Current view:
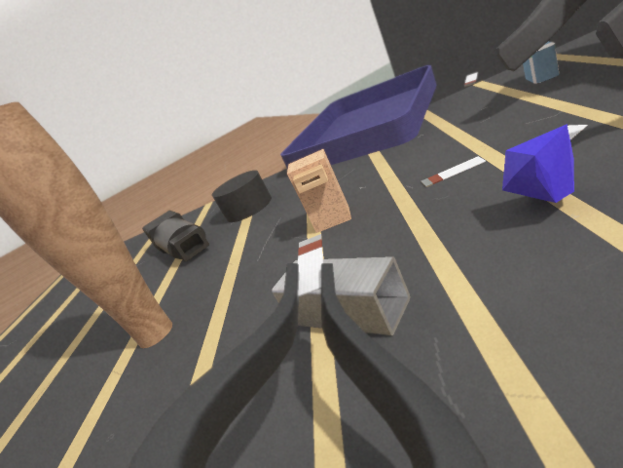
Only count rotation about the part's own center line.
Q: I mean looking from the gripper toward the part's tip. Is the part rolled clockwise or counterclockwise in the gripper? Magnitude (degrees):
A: counterclockwise, 24°
